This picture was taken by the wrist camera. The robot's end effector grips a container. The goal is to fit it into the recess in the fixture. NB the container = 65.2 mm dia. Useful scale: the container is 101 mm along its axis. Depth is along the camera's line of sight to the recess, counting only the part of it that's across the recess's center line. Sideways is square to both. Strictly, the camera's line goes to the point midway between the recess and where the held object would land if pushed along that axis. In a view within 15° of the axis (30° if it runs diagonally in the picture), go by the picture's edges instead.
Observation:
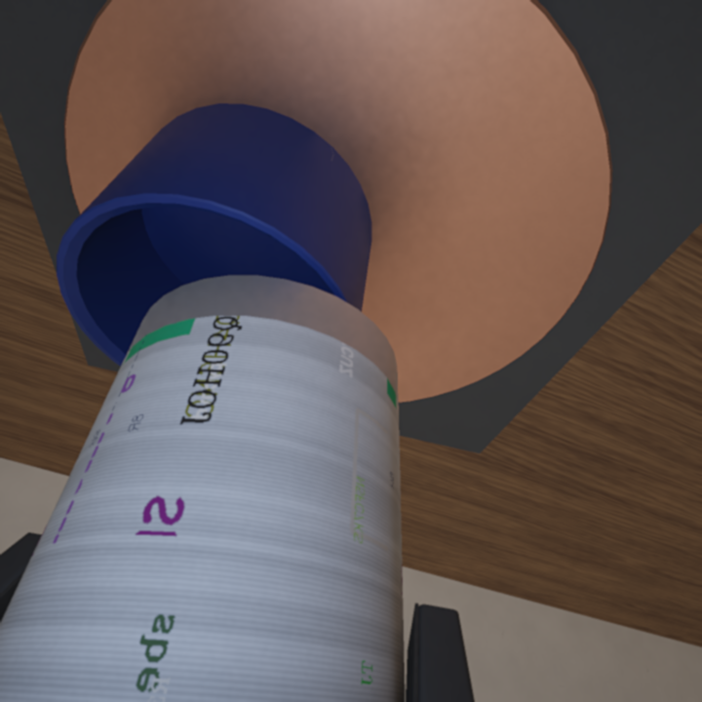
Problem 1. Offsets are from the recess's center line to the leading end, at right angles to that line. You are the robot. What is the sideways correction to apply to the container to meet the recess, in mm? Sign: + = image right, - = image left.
-17 mm

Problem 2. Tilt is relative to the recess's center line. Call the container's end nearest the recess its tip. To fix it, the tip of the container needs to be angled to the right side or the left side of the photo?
It needs to be angled to the right side.

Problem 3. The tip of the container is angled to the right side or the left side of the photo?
It is angled to the left side.

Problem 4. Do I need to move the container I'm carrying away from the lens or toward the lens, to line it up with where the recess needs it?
I need to move it toward the lens.

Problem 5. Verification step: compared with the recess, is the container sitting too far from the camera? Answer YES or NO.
YES

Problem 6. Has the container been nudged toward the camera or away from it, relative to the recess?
Away from it
